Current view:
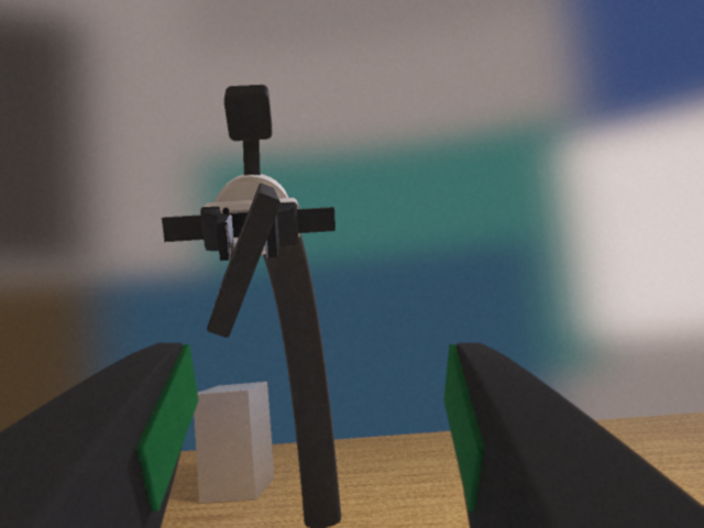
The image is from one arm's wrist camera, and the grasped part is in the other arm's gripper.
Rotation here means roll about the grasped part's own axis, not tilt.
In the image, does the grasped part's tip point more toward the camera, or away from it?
Toward
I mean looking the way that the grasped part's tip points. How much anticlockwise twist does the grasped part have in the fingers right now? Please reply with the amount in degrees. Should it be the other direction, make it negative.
+25
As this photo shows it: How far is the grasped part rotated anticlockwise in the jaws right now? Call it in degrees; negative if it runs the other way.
-25
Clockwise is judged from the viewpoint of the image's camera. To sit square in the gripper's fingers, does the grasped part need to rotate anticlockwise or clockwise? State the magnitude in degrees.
25° anticlockwise
